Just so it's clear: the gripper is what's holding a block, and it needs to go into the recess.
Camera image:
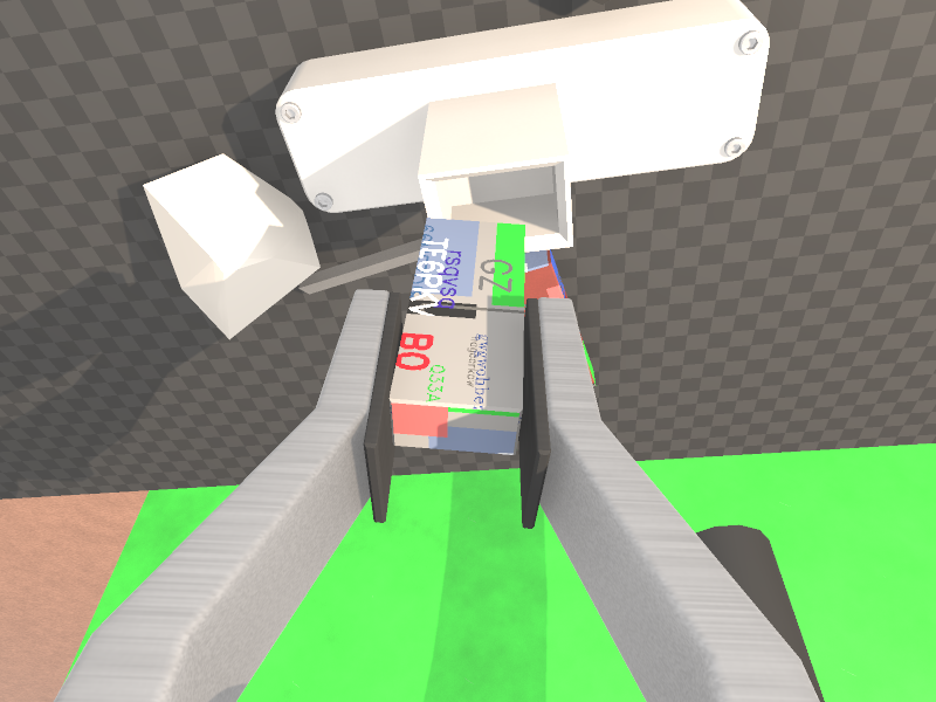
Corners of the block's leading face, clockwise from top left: (429, 218), (522, 225), (517, 267), (429, 260)

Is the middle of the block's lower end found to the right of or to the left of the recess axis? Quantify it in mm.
Left, 6 mm

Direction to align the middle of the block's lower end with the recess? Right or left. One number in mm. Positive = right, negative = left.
6
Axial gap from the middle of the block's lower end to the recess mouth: 6 mm

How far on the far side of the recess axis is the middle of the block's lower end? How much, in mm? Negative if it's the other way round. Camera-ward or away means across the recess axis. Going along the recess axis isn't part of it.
5
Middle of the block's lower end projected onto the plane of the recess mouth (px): (475, 229)
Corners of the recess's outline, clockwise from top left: (434, 185), (555, 169), (560, 237), (448, 250)
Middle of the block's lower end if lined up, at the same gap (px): (499, 226)

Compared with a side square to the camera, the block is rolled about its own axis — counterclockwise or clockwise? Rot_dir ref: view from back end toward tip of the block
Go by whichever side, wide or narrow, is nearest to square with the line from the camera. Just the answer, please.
Counterclockwise
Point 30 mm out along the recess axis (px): (500, 290)
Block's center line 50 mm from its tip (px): (457, 399)

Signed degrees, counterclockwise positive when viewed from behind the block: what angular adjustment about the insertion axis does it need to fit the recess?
+11.3

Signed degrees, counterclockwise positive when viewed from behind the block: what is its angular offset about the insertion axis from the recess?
-11.3
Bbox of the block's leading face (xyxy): [429, 218, 522, 267]
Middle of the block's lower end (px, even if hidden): (474, 243)

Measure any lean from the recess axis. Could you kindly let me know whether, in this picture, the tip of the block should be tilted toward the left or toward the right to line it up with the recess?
The tip should be tilted toward the left.
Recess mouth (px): (499, 212)
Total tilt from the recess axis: 2.8°
